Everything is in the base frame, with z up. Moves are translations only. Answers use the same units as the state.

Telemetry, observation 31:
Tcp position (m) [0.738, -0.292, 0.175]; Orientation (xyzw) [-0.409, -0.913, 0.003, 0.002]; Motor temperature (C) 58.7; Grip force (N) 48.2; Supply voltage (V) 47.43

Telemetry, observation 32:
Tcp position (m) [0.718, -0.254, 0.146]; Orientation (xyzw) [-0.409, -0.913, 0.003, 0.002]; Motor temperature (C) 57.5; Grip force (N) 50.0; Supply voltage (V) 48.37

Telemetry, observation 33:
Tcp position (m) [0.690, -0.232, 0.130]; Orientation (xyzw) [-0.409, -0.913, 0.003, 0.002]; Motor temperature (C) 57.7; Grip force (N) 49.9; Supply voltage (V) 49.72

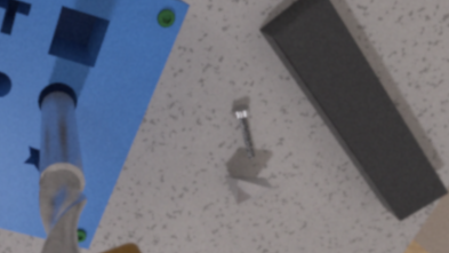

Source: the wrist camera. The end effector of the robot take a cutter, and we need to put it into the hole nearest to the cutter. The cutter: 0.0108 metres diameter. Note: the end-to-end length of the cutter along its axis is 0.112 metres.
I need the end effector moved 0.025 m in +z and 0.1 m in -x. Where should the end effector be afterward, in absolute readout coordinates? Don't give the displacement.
[0.590, -0.232, 0.155]
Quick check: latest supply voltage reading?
49.72 V
